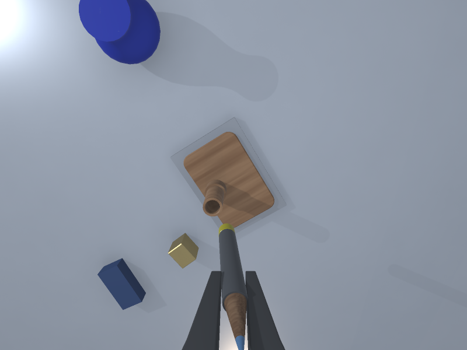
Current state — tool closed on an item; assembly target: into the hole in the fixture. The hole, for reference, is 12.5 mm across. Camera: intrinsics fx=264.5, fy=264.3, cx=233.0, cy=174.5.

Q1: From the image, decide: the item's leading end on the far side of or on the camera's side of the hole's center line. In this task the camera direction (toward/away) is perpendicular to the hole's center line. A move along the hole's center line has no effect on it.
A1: Far side
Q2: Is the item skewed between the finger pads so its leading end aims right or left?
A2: Left
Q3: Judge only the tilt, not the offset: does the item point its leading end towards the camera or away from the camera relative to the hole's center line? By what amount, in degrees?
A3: Away, 4°
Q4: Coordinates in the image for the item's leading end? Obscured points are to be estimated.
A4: (226, 230)
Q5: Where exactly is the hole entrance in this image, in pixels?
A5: (212, 207)
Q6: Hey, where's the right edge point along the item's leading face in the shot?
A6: (233, 231)
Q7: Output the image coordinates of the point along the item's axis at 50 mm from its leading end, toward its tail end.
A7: (231, 267)
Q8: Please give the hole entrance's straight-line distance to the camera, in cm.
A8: 22.5 cm
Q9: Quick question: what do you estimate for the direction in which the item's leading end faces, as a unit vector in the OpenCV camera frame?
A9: [-0.08, -0.21, 0.98]
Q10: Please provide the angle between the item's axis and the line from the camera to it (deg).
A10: 24°
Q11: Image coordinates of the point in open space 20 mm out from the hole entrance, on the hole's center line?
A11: (210, 217)
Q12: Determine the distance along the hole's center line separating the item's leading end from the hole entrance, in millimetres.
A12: 28.2 mm
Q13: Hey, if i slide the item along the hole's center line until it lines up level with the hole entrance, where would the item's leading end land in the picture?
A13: (227, 214)
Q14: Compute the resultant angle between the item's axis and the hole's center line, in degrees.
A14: 6°
